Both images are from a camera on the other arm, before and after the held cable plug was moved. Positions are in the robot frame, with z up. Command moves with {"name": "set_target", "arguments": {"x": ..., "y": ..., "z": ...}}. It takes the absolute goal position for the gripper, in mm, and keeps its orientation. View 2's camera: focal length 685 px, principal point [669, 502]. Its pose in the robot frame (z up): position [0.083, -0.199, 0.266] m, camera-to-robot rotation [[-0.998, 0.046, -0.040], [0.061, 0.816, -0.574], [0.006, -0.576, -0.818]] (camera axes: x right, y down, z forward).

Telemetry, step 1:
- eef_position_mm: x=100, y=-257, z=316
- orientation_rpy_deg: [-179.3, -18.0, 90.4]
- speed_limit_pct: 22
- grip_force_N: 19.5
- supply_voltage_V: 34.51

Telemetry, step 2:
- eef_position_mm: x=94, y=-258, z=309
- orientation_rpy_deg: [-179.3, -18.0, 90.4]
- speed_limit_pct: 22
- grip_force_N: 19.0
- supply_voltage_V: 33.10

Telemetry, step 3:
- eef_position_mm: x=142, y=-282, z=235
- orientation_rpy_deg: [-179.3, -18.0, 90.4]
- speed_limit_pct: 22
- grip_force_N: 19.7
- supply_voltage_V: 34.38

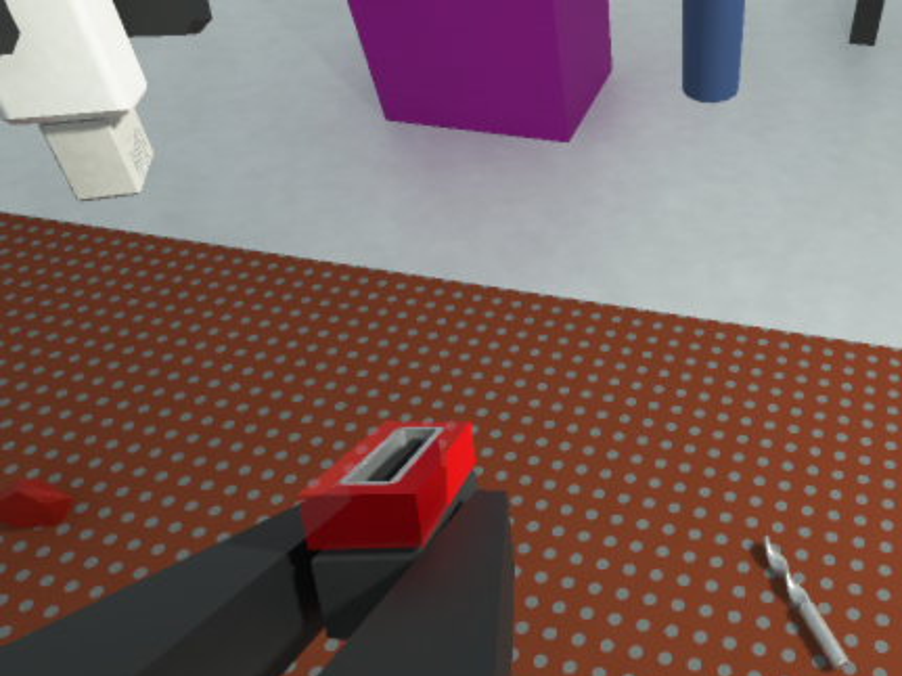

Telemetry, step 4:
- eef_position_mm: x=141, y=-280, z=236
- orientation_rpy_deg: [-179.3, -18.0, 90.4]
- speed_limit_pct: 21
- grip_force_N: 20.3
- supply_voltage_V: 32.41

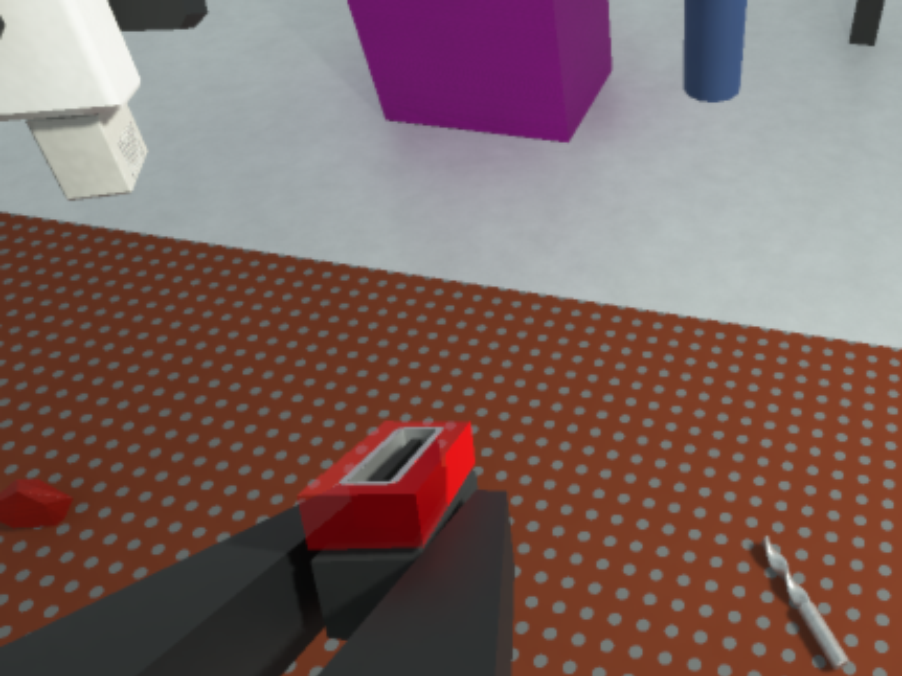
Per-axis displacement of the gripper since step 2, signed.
x=47, y=-22, z=-73
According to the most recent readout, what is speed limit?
21%
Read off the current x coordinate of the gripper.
141
